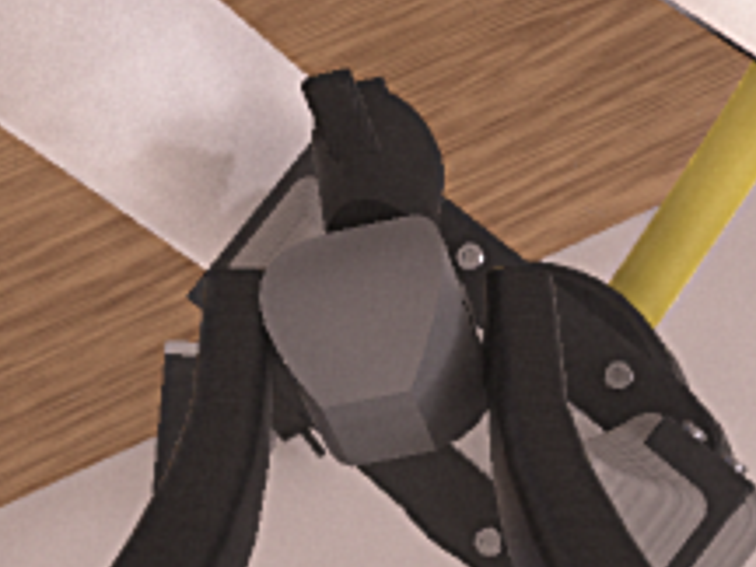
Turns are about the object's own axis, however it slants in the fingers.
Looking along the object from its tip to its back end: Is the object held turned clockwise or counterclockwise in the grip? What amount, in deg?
clockwise, 16°
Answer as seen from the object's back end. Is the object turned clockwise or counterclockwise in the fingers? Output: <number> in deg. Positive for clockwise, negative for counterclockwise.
-16
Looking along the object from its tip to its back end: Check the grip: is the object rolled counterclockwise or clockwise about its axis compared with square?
clockwise
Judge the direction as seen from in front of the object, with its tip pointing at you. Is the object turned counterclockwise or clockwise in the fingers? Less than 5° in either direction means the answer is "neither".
clockwise
